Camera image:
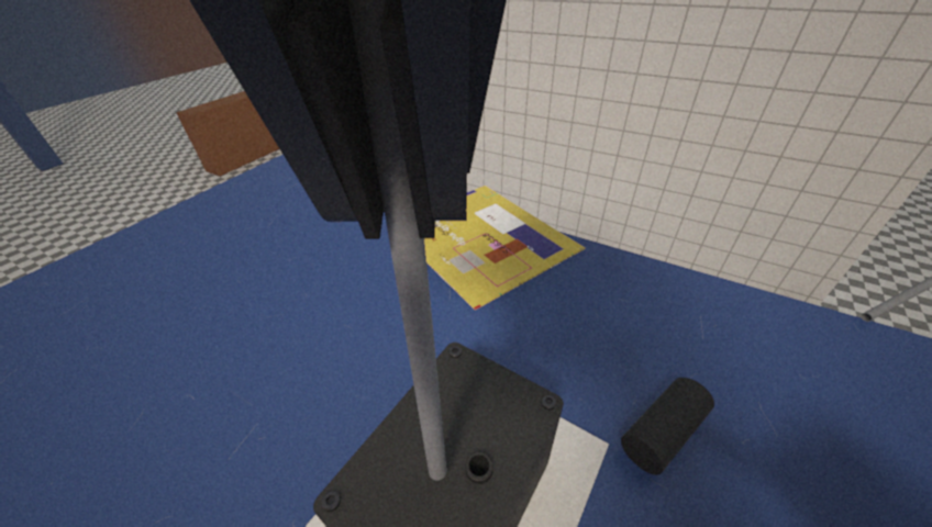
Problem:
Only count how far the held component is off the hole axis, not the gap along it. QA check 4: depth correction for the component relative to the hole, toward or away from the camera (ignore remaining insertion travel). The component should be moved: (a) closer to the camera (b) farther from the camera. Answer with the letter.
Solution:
b

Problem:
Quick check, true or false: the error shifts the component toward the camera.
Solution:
True

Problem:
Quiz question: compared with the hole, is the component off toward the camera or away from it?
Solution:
Toward it

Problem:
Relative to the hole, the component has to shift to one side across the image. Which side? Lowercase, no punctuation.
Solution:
right

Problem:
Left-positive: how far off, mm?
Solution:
14.2 mm
